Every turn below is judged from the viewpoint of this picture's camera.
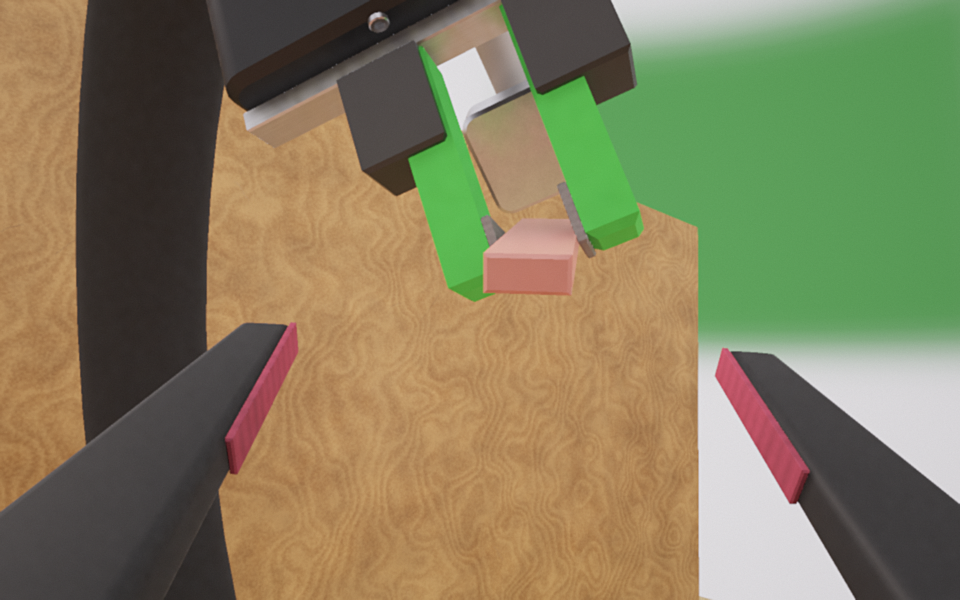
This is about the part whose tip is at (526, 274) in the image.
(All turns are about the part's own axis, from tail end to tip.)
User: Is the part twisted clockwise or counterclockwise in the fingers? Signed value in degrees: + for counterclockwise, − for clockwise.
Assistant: -24
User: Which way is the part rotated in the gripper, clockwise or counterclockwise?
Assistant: Clockwise
